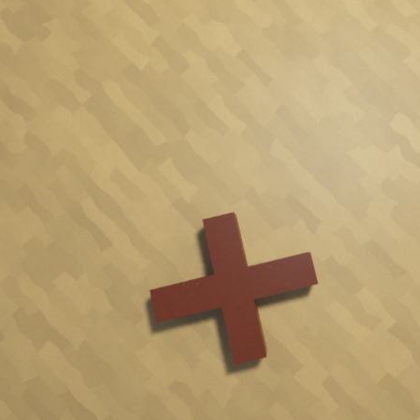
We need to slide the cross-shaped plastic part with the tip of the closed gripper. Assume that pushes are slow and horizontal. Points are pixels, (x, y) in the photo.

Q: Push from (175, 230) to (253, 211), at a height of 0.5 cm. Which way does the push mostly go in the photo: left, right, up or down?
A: right

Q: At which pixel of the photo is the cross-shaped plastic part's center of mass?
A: (235, 285)

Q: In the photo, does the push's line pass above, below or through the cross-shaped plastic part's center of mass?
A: Above it

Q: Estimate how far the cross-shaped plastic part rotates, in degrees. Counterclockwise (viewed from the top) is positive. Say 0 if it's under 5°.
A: -43
